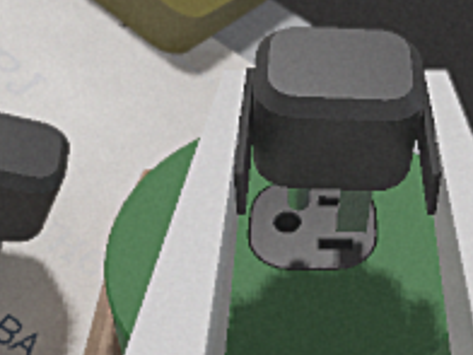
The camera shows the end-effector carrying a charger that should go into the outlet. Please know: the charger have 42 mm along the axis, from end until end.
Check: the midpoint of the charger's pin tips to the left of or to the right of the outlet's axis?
Right
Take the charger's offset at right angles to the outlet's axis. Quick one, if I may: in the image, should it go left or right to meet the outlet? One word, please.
left
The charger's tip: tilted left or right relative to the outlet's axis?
Left
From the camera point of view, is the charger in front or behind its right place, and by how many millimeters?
In front, 6.4 mm
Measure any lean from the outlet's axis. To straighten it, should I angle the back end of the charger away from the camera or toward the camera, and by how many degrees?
Away from the camera, 6 degrees
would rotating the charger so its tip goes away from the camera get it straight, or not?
no
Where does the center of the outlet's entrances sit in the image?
(313, 222)
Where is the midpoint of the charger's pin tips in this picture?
(326, 203)
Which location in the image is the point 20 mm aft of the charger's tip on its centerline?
(332, 142)
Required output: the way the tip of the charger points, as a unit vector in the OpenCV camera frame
[-0.07, 0.72, 0.69]
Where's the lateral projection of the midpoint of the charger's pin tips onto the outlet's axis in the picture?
(313, 181)
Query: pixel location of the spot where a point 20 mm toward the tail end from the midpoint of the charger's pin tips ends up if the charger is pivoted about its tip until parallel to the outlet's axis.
(327, 134)
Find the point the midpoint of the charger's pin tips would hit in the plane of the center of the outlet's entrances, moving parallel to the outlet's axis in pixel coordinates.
(325, 244)
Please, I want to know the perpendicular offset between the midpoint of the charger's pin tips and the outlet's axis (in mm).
7.0
